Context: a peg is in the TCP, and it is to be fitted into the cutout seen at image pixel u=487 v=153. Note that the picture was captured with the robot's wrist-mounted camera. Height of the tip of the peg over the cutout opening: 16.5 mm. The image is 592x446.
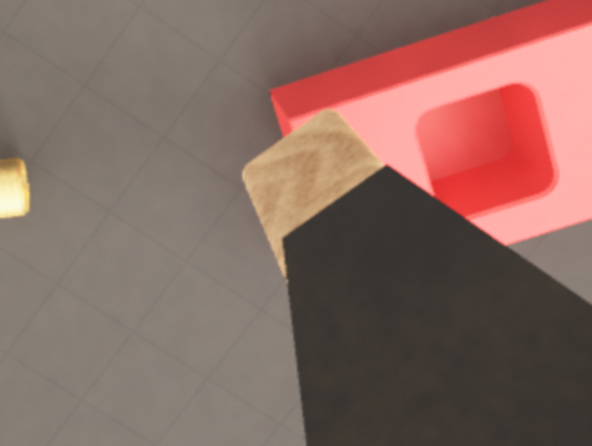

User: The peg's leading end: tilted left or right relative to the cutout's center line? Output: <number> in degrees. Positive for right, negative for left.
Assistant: 0
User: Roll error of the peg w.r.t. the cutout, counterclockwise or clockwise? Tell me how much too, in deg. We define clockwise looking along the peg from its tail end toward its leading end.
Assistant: Counterclockwise, 19°
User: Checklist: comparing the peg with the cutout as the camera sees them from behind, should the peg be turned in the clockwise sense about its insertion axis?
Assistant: Yes
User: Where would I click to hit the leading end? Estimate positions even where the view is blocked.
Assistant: (316, 179)
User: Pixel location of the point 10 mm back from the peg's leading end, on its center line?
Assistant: (329, 199)
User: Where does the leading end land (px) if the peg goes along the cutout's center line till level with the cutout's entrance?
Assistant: (298, 150)
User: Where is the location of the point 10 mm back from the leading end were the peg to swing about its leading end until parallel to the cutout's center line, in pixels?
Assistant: (329, 199)
